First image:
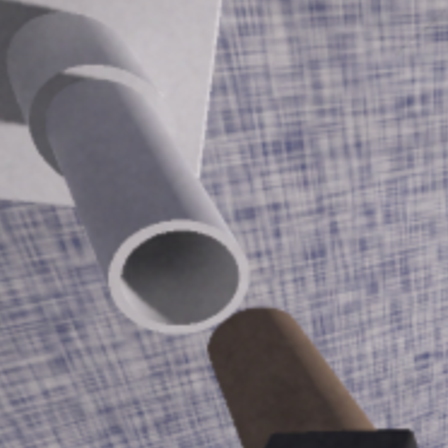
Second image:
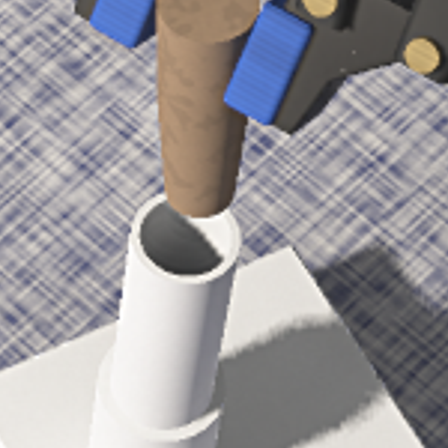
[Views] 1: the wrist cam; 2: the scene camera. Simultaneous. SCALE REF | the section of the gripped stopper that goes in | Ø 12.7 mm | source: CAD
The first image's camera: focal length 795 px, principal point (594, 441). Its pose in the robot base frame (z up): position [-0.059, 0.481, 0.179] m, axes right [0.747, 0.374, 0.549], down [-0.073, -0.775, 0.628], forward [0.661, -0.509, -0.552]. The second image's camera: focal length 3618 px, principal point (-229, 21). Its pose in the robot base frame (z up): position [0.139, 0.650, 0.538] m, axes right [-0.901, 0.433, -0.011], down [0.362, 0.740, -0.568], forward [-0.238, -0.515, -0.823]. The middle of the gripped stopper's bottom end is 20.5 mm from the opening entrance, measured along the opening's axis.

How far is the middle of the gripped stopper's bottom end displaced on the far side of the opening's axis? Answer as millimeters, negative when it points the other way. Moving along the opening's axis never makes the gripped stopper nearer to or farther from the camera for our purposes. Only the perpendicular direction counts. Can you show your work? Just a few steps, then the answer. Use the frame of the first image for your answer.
The first image: tip at (255, 343), opening at (182, 279)
The second image: tip at (199, 189), opening at (185, 236)
Let g be the gap along the axis, d the offset away from the first image's camera, and s the offset to the right in the first image
s ≈ 3.8 mm
In the first image it looks 8.7 mm out along the axis: 0.54 g + 0.84 d - 0.03 s = 8.7
In the second image it looks 0.9 mm across the axis (right is positive): -0.92 d - 0.4 s = 0.9
Solving: g = 20.4 mm, d = -2.6 mm
So: -2.6
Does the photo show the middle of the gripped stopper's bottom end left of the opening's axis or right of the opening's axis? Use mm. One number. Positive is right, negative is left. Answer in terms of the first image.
3.8
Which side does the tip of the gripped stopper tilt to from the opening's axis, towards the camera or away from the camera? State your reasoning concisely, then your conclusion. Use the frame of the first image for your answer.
Tip at (255, 343)
10 mm back along its center line: (288, 403)
If it were straight, that would be at (286, 398)
The difference has a component of 5.4 px away from the camera
At about 7.37 px/mm, that's 5.4 / 7.37 = 0.7 mm
Its rear end leans asin(0.7 / 10) = 4° that way, so its tip points towards the camera
So: towards
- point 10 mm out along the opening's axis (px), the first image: (204, 323)
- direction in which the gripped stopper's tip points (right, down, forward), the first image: [-0.55, -0.67, 0.49]
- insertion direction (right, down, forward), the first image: [-0.55, -0.63, 0.55]
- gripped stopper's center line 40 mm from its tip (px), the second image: (207, 18)
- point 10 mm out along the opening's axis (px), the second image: (191, 200)
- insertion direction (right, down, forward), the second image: [0.01, 0.57, 0.82]
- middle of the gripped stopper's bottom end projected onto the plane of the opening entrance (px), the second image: (187, 263)
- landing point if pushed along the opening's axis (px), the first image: (203, 251)
